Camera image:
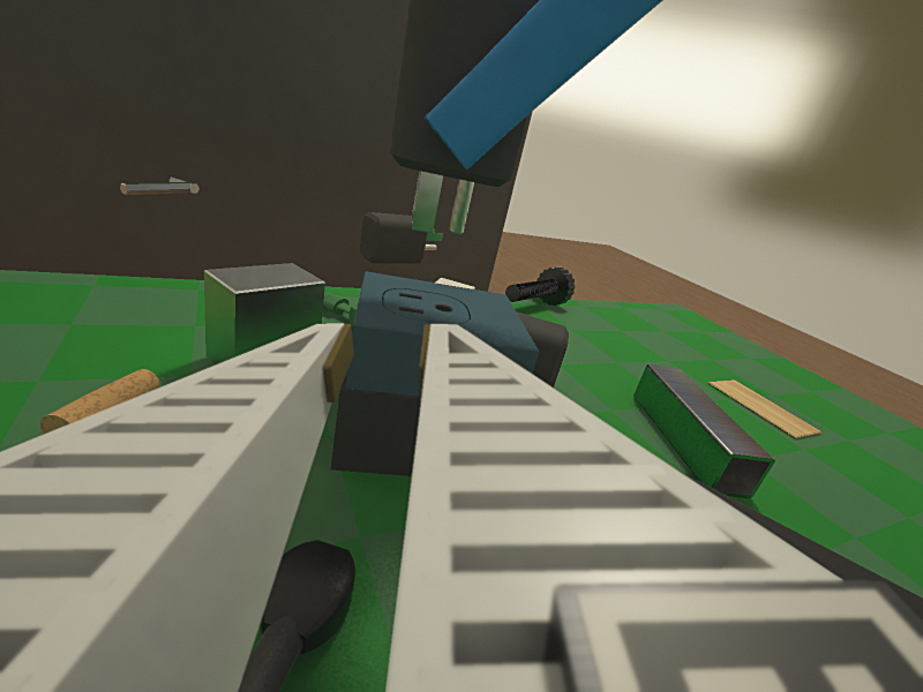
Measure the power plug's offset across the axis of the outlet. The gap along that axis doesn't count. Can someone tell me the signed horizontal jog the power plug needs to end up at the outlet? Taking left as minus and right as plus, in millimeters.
+1 mm
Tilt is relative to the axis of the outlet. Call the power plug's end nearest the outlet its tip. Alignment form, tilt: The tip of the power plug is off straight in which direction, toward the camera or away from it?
The tip is off straight by 3.3° away from the camera.
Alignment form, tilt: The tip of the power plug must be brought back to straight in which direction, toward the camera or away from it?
The tip must be brought back 3.3° toward the camera.
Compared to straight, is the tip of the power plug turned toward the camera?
No
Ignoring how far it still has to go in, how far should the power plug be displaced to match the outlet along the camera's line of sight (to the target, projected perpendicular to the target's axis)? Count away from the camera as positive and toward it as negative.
-3 mm
